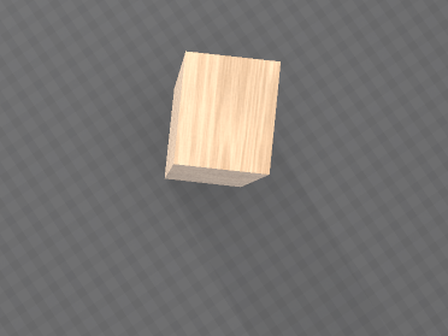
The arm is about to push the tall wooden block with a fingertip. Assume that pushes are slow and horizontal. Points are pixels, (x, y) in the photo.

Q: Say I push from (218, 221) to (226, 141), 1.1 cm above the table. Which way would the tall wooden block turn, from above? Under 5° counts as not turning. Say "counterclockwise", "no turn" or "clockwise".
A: counterclockwise
